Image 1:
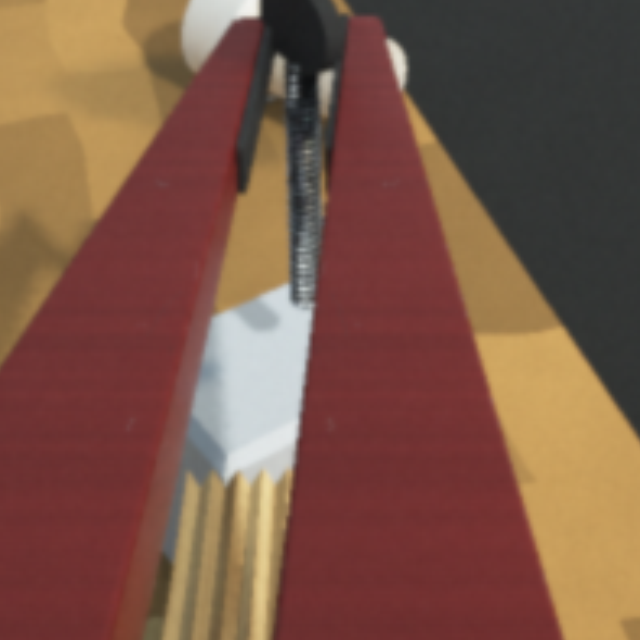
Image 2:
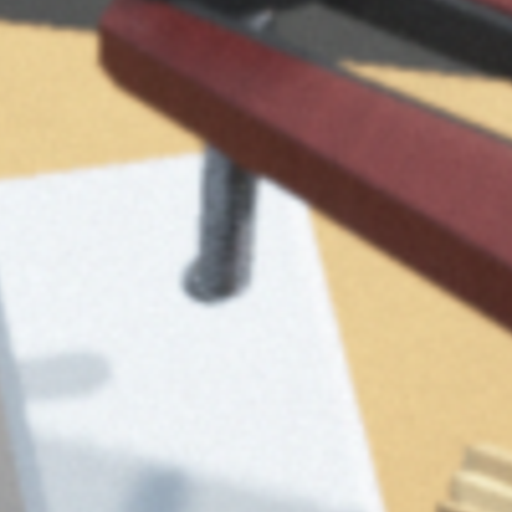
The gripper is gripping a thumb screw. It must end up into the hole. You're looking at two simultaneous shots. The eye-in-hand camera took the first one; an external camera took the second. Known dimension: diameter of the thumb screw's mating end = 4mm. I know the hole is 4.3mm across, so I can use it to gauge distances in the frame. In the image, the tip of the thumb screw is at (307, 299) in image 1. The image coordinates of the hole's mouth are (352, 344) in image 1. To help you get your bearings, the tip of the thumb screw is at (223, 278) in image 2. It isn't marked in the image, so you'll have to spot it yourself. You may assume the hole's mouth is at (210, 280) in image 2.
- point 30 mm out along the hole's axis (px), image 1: (349, 112)
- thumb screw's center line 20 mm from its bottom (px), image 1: (303, 140)
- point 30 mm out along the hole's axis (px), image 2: (228, 5)
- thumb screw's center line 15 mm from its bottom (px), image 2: (233, 142)
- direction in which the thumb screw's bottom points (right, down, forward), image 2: [-0.02, 0.53, 0.85]
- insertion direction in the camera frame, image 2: [-0.02, 0.53, 0.85]
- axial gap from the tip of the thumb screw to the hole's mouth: 0.0083 m
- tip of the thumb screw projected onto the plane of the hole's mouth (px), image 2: (218, 349)
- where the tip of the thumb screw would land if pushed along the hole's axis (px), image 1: (308, 362)
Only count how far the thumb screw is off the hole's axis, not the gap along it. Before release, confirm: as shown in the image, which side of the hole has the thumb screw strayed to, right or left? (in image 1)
Left
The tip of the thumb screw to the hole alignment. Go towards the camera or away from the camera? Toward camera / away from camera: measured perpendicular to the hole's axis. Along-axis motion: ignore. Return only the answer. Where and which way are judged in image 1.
away
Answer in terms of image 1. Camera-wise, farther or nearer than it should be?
Nearer
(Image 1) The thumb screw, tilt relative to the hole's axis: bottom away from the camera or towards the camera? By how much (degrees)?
0°
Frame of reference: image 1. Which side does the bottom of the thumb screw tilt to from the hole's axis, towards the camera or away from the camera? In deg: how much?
0°
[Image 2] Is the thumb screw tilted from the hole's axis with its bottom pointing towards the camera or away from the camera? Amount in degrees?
0°
